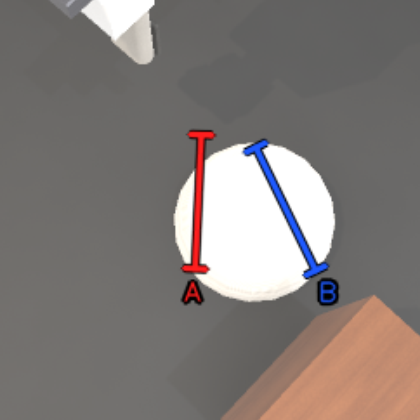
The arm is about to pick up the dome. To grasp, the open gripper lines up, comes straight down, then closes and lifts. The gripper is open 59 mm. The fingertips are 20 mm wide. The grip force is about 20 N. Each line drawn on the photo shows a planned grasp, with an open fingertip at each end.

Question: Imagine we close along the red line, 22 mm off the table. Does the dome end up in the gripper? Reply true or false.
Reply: false
